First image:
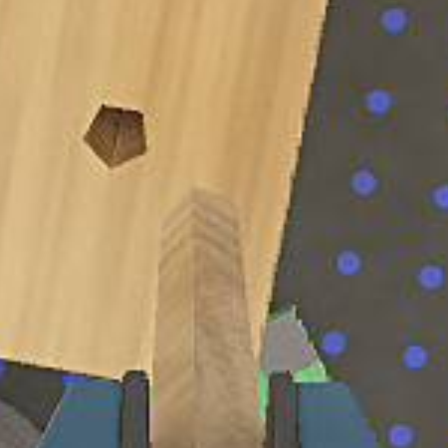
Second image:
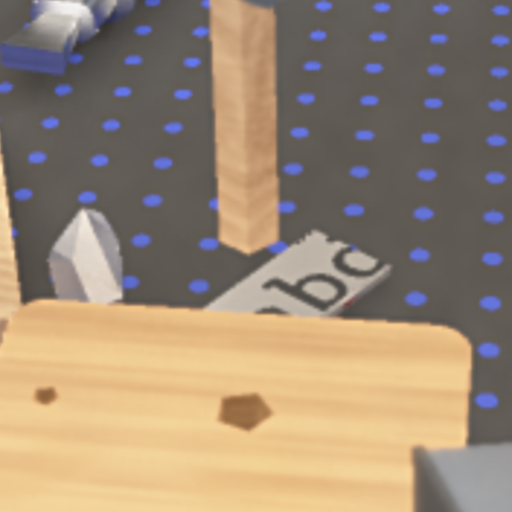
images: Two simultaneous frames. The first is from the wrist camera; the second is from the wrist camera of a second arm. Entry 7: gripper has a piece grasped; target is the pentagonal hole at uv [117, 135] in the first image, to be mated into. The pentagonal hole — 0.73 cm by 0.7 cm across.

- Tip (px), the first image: [201, 223]
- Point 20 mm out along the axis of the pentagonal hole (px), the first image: [103, 204]
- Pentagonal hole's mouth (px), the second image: [243, 411]
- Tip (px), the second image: [249, 235]
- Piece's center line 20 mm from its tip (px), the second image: [245, 95]
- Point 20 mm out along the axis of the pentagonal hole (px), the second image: [239, 285]
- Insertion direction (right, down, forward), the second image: [0.08, 0.78, 0.62]
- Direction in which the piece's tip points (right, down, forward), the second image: [0.08, 0.78, 0.62]
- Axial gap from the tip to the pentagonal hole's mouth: 20.6 mm
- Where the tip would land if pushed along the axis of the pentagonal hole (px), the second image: [253, 364]
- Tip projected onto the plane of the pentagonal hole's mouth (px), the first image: [199, 150]

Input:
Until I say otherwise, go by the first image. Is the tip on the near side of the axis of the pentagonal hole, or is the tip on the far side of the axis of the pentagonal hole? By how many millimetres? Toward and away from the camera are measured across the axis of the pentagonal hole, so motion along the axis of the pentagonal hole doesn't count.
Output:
0.9 mm to the far side

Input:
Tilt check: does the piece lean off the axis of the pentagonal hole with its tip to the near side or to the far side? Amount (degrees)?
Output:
0°

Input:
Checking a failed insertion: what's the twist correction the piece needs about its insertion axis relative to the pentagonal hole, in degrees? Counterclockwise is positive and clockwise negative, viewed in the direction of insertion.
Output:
13°
